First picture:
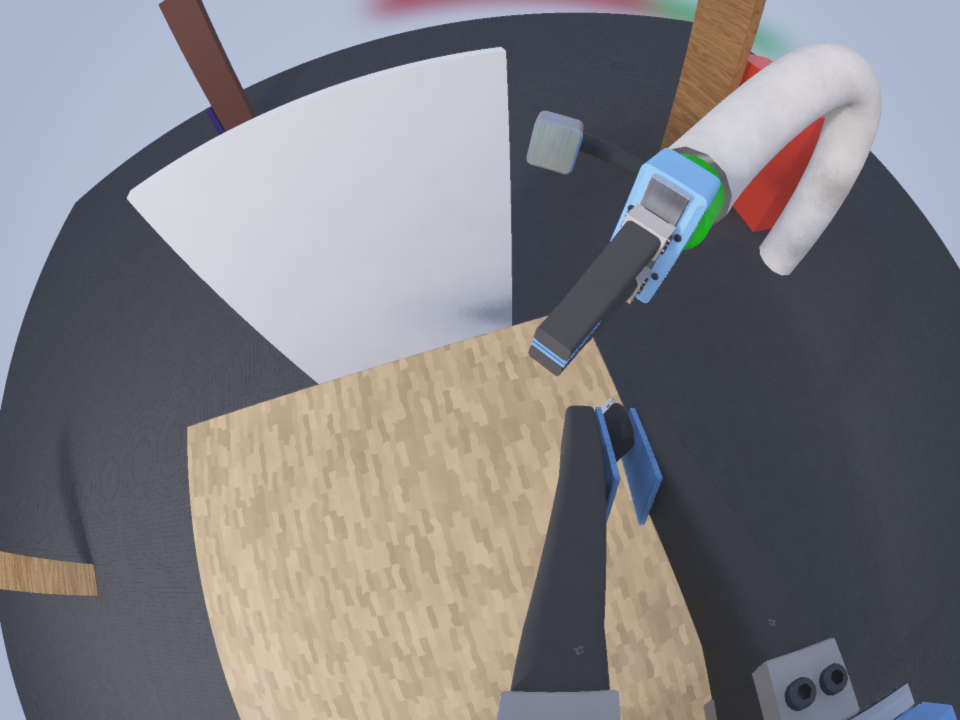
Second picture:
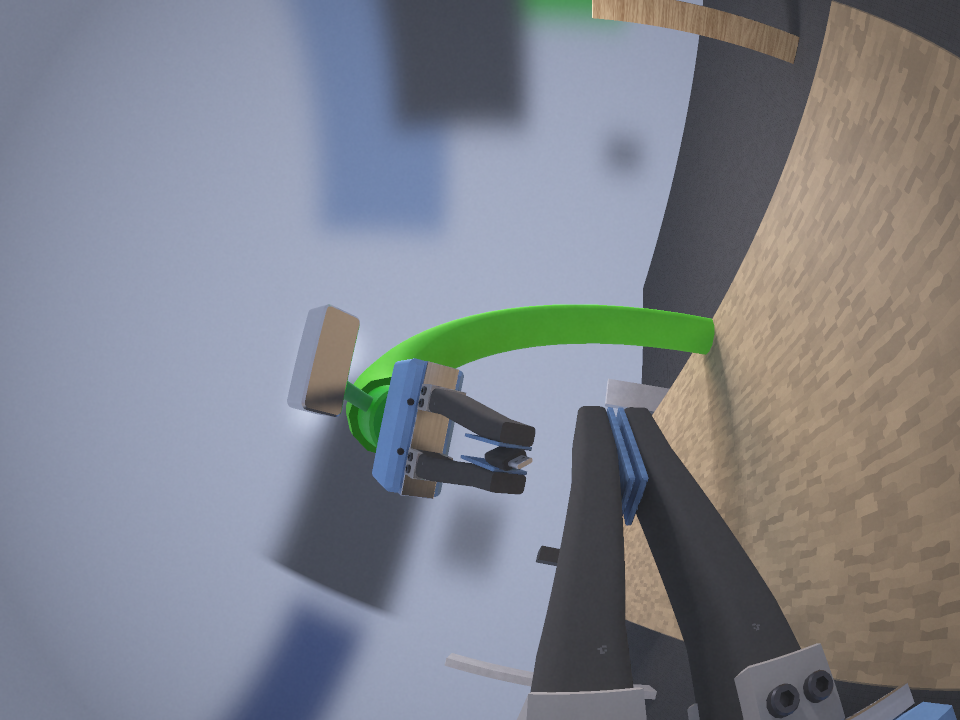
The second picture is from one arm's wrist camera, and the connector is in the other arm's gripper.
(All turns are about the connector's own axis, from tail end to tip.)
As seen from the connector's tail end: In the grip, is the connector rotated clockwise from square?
yes

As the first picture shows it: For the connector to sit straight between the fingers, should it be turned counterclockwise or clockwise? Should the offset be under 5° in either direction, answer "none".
counterclockwise
